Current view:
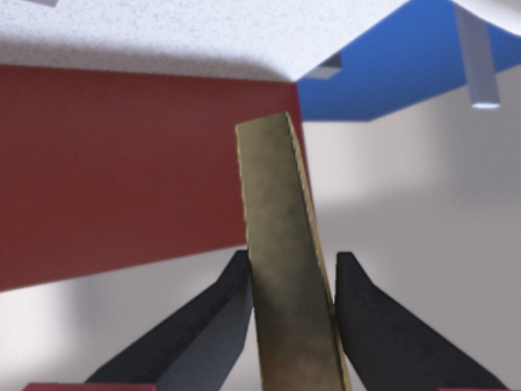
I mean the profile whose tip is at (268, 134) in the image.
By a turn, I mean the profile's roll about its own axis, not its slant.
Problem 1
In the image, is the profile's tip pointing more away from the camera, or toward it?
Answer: away
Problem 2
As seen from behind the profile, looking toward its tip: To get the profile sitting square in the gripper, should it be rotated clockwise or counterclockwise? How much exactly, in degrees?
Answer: 13 degrees clockwise
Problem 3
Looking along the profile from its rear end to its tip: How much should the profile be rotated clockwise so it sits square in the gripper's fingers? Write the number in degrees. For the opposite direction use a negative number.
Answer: 13
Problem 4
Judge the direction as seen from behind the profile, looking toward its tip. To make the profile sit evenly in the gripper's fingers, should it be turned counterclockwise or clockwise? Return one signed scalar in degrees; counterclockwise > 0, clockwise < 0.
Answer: -13
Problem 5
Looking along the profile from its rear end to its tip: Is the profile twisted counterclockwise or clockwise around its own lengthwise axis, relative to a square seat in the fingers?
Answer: counterclockwise
